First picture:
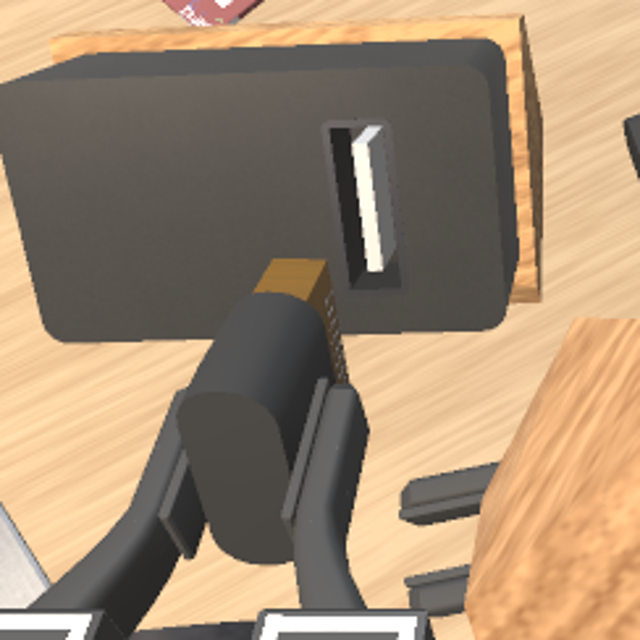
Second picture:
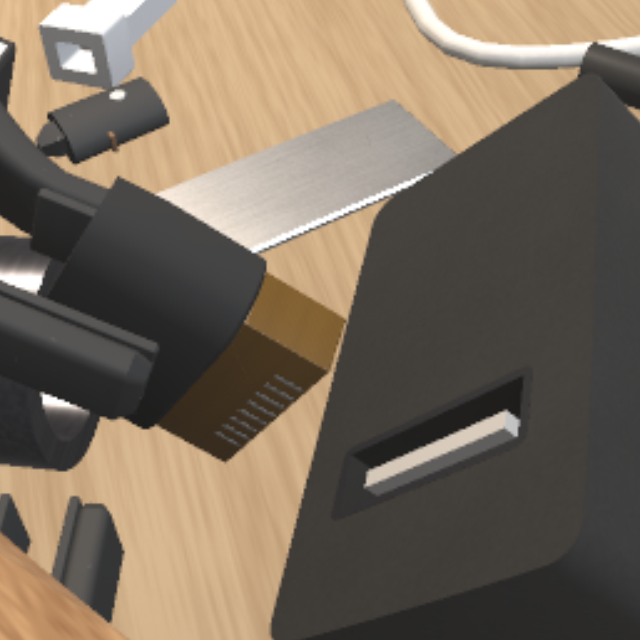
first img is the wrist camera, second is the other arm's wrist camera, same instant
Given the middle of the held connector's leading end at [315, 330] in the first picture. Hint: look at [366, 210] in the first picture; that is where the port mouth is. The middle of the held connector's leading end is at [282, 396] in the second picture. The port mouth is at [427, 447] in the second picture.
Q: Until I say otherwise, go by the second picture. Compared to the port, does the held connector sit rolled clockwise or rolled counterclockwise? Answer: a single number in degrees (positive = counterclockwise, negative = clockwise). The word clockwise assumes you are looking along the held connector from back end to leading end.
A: -2
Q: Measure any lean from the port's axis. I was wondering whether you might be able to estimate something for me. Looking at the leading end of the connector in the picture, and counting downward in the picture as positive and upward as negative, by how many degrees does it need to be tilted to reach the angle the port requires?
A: +6°
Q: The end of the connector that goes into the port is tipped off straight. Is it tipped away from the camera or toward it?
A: toward
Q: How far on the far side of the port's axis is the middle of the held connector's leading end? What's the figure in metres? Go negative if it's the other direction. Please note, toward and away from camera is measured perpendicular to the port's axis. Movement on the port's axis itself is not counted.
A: 0.016
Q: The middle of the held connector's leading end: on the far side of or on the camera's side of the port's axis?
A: Far side
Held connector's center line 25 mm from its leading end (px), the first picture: [255, 459]
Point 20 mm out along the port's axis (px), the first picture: [329, 262]
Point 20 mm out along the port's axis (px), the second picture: [287, 344]
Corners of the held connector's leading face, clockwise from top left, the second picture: [244, 415], [347, 319], [329, 372], [226, 463]
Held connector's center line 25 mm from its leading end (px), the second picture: [92, 286]
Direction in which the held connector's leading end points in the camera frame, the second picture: [0.82, 0.50, 0.27]
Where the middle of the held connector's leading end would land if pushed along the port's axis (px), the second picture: [345, 440]
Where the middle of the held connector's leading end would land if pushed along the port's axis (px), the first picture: [334, 301]
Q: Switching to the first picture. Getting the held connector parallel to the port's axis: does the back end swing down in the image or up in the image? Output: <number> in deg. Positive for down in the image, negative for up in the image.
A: -12
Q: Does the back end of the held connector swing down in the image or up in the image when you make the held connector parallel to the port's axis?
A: Up
